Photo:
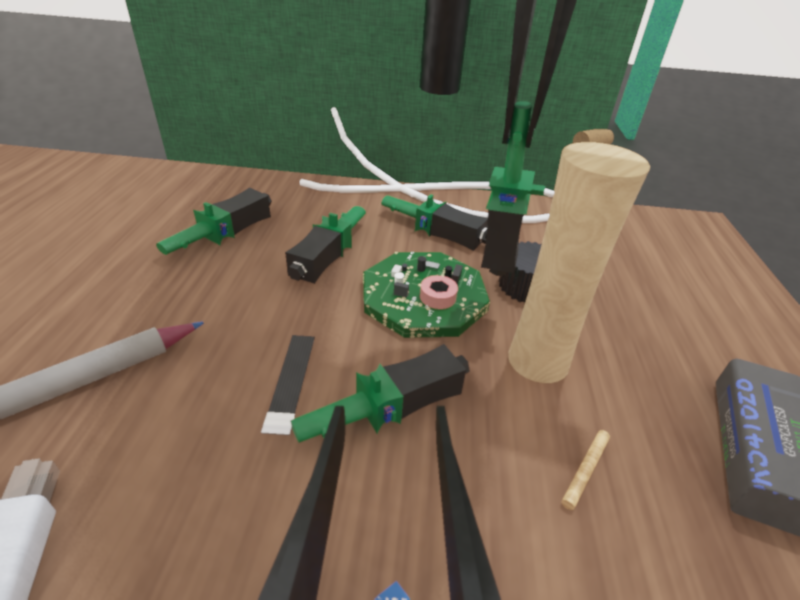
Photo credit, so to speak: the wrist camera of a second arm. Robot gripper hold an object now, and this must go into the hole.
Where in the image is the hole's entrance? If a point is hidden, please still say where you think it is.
[439, 286]
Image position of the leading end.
[498, 271]
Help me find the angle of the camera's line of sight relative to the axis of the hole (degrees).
53
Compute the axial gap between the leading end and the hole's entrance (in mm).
14.9
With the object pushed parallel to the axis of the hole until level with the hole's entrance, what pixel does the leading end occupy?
[492, 294]
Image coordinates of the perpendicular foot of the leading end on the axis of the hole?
[442, 263]
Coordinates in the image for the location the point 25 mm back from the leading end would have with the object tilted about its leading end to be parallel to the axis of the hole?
[507, 227]
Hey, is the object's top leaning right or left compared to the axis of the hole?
Left
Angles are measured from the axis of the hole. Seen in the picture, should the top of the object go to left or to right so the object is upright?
right
